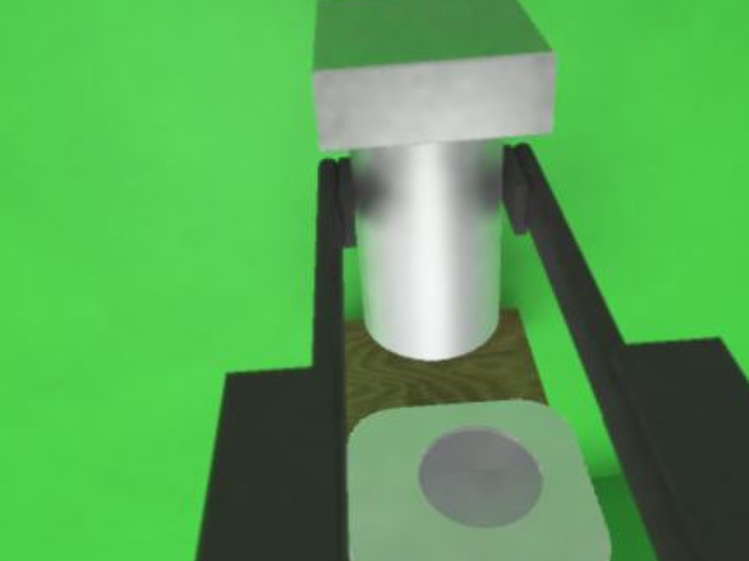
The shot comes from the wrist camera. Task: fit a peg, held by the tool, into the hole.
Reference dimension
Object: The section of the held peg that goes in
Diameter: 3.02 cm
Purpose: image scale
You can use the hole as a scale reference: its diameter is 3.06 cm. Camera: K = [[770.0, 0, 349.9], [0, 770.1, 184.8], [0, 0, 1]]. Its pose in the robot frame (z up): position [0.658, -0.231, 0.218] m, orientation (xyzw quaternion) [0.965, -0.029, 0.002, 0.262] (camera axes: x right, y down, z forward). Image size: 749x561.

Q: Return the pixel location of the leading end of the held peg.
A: [430, 319]
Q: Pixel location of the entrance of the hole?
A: [479, 473]
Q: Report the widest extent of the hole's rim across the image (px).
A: 125 px
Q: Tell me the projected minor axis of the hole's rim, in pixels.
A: 101 px
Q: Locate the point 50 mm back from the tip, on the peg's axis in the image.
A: [424, 120]
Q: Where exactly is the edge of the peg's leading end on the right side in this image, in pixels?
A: [489, 319]
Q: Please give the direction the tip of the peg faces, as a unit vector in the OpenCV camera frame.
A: [0.08, 0.86, 0.51]
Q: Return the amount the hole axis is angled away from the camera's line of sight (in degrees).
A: 39°
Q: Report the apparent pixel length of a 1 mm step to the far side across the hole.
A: 3.3
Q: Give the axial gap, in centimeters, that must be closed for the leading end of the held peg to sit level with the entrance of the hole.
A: 4.49 cm
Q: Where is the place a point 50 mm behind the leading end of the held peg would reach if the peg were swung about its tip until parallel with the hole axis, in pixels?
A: [424, 120]
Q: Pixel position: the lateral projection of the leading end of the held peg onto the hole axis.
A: [481, 336]
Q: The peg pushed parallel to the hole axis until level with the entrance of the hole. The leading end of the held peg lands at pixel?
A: [435, 453]
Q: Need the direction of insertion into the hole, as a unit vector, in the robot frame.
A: [0.02, -1.00, 0.00]
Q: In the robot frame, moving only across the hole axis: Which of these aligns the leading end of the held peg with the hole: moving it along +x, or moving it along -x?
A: +x
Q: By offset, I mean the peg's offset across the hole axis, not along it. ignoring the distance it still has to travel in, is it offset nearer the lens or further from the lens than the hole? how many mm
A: further from the lens, 5.6 mm
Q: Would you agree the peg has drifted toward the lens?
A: No
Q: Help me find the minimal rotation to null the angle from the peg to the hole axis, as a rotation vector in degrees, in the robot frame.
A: [0, 0, 0]
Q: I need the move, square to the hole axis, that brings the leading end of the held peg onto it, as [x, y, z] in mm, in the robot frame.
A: [10.3, 0.2, 7.0]
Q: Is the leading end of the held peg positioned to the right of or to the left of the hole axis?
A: left
